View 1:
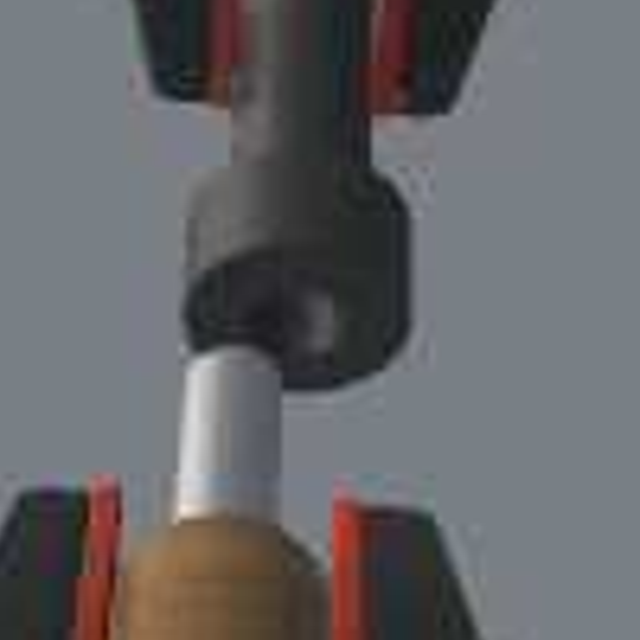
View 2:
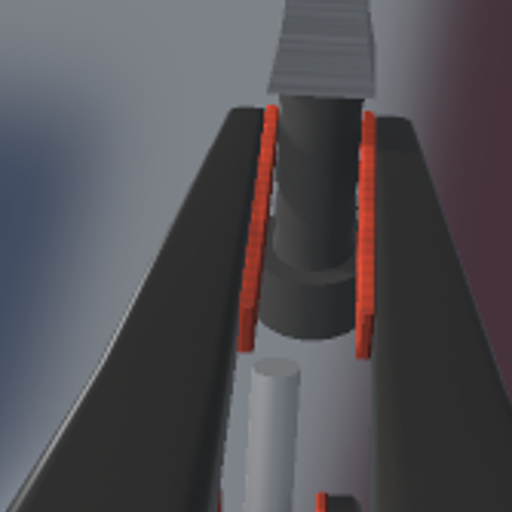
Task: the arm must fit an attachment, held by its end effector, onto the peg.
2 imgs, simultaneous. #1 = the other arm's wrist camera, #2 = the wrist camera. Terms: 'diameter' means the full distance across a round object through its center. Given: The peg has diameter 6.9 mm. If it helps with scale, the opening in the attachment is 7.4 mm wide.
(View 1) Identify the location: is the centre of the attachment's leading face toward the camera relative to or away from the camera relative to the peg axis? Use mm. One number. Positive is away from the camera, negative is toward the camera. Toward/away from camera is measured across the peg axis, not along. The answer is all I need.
0

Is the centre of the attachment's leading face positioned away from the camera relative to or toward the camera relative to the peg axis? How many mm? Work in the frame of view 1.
0 mm

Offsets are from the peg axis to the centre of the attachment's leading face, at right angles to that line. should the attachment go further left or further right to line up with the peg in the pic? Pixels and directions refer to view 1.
further left

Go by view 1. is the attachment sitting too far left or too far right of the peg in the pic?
too far right

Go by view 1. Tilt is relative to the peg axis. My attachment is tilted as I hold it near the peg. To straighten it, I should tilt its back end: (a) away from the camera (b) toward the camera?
a

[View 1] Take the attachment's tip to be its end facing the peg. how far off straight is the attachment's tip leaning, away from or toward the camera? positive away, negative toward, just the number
+20.2°
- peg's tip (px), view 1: [233, 388]
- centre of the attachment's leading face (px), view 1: [296, 323]
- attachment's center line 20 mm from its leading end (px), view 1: [302, 129]
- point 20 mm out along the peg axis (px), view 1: [241, 253]
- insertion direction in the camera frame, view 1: [-0.01, 0.43, -0.90]
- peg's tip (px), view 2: [276, 367]
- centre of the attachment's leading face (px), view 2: [311, 299]
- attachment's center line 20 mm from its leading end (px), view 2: [317, 182]
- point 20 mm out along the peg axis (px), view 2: [284, 228]
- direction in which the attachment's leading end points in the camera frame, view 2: [-0.07, 0.91, 0.42]
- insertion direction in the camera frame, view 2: [-0.06, 0.99, 0.08]
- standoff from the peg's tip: 10 mm
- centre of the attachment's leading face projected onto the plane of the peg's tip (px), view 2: [307, 368]
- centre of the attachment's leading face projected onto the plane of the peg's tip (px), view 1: [294, 393]

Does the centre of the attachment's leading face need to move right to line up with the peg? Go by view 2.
no
